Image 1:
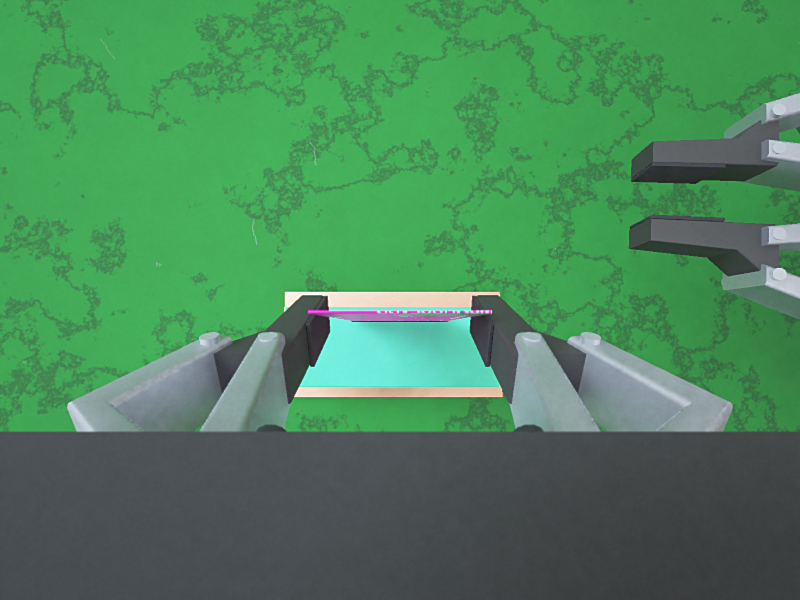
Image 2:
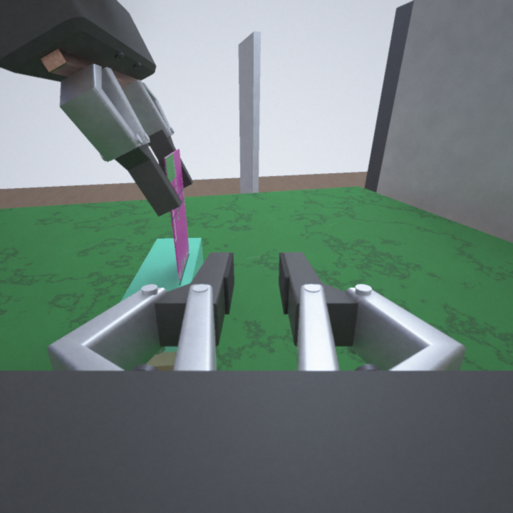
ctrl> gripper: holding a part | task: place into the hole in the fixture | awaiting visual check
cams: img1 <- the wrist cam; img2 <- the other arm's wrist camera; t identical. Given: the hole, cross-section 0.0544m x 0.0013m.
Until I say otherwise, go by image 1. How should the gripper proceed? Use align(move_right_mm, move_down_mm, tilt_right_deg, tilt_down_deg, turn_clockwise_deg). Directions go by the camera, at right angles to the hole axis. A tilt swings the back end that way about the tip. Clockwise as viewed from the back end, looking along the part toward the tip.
align(0.0, 0.2, 0, 0, 0)
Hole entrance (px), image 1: (399, 320)
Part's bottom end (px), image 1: (399, 320)
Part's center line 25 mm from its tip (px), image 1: (399, 318)
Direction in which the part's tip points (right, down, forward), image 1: [0.00, 0.09, 1.00]
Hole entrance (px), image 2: (184, 267)
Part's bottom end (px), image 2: (184, 264)
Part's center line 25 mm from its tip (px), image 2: (181, 235)
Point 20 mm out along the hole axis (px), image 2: (182, 245)
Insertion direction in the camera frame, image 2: [-0.01, 0.90, 0.44]
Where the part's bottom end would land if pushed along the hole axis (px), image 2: (185, 267)
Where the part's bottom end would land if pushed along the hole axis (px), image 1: (399, 320)
